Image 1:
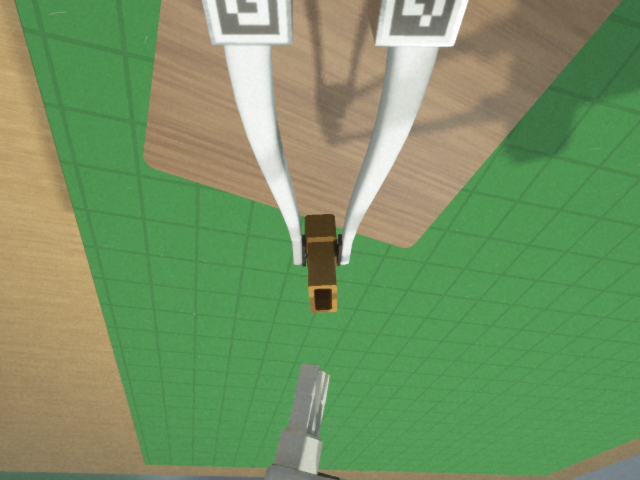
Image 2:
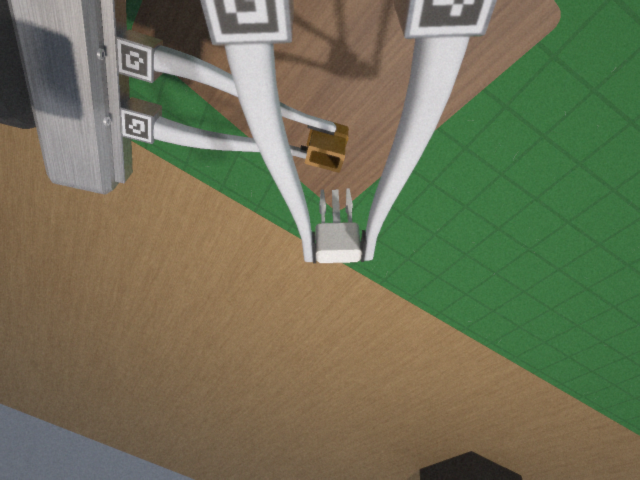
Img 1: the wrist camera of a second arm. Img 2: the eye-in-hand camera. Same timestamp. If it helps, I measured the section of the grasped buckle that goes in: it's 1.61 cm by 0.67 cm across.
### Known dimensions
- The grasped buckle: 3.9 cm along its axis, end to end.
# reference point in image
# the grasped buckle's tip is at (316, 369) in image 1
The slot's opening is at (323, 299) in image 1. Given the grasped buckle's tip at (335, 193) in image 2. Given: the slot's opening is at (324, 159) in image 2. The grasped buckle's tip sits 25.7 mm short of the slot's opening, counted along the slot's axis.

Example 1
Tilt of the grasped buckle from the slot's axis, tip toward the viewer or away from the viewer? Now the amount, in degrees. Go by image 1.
toward, 9.4 degrees

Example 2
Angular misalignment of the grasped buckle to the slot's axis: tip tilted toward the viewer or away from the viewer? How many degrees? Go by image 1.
toward, 9.4 degrees

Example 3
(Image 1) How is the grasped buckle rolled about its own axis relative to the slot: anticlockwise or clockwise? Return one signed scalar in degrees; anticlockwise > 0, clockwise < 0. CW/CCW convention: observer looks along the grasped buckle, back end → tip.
15.3

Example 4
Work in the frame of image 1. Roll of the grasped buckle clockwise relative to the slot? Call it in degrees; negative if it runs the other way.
-15.3

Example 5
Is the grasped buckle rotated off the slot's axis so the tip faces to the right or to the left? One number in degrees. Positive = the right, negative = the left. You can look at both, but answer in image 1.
13.3

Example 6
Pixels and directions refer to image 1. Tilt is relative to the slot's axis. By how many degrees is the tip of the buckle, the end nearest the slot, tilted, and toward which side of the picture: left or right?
13.3° to the right

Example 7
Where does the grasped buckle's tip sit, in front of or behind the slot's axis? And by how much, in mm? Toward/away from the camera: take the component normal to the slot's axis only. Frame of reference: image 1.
behind, 8.3 mm

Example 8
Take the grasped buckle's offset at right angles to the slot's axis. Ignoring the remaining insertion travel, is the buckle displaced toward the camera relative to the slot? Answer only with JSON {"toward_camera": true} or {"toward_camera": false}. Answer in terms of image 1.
{"toward_camera": false}
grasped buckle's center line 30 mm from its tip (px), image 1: (298, 460)
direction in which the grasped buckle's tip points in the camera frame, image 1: [0.20, -0.83, 0.52]
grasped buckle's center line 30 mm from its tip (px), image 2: (337, 242)
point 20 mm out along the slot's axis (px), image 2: (322, 177)
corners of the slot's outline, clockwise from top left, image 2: (311, 149), (341, 157), (337, 169), (308, 161)
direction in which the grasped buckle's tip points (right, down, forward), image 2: [-0.02, -0.82, 0.57]
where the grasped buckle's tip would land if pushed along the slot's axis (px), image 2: (337, 169)
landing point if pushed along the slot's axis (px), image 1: (314, 310)

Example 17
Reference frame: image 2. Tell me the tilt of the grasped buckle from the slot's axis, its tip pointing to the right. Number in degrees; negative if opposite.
-6.5

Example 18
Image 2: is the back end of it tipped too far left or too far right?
right
